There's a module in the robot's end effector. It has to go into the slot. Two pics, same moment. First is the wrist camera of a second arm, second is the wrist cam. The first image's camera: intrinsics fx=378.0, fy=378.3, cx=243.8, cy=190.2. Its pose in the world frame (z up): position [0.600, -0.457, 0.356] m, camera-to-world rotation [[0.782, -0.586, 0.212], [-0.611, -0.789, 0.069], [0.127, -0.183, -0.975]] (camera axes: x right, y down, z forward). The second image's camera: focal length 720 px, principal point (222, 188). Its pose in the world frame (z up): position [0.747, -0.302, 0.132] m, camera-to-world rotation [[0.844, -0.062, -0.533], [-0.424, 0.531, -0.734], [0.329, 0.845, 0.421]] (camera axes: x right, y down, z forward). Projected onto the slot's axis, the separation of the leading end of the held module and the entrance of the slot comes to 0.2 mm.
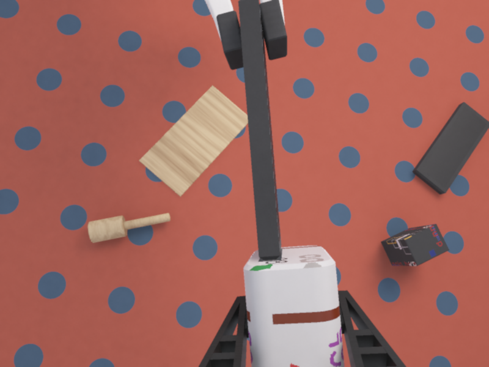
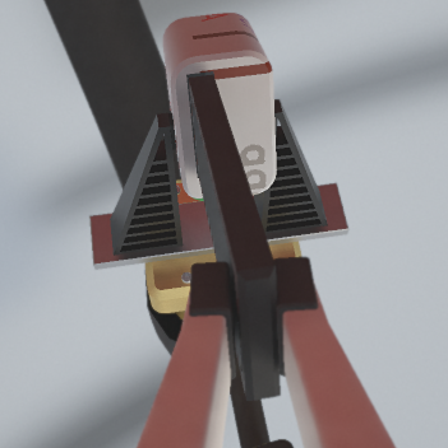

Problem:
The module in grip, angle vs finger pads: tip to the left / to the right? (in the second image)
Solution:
left

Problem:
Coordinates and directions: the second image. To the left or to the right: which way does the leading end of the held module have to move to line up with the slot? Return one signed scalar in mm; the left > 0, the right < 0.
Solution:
0.0

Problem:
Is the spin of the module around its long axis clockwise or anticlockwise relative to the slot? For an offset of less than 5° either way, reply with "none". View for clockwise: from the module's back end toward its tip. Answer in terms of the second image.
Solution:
none

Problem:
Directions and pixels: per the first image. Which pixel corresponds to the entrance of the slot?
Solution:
(271, 254)

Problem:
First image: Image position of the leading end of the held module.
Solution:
(271, 253)

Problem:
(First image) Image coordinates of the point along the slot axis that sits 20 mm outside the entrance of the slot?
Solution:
(267, 203)

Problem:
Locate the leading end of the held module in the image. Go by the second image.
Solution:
(205, 127)

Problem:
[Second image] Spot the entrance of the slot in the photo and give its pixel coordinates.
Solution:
(205, 126)

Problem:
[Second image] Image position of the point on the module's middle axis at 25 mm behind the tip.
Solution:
(215, 167)

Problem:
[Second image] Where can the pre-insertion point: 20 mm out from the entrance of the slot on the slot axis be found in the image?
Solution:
(213, 158)

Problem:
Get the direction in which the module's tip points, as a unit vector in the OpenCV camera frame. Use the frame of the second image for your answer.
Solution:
[-0.14, -0.52, 0.84]

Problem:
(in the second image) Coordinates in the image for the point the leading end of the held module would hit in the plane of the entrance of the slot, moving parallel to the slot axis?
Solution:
(205, 126)

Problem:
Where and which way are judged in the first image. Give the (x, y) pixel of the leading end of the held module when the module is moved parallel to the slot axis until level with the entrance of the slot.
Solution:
(271, 254)
